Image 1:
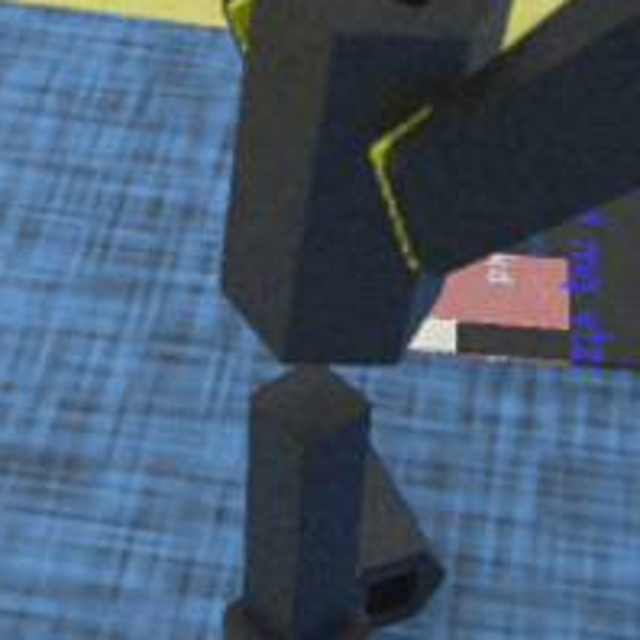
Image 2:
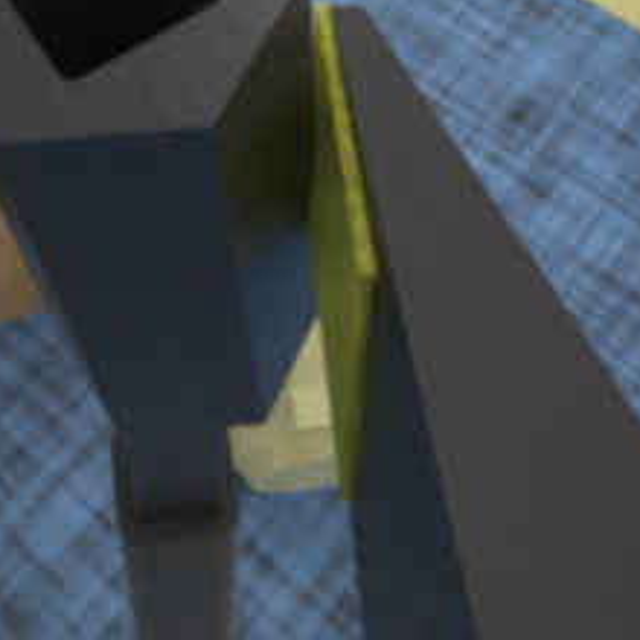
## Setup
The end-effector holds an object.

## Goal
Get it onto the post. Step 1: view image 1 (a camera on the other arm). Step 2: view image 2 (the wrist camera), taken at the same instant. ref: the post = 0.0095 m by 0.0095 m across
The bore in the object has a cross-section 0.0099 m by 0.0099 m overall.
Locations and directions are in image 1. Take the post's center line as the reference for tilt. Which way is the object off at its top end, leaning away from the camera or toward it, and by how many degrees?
Toward the camera, 4°
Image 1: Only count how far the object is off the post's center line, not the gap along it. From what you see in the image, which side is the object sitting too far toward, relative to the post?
The right
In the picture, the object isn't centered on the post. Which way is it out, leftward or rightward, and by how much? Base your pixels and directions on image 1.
Rightward, 1.3 mm
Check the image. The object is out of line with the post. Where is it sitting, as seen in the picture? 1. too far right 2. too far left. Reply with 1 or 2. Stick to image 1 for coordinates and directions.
1
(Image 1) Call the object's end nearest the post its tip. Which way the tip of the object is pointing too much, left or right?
It points too much to the left.
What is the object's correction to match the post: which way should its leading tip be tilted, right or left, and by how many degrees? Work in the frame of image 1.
Right, 4 degrees
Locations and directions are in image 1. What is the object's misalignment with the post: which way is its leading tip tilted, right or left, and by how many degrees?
Left, 4 degrees
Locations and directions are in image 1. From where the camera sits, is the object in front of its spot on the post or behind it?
behind
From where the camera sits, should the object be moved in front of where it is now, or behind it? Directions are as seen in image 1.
in front
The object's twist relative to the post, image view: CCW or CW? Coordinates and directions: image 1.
CCW
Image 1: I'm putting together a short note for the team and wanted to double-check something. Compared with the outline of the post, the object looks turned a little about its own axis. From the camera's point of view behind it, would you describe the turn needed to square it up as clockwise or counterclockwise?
Clockwise
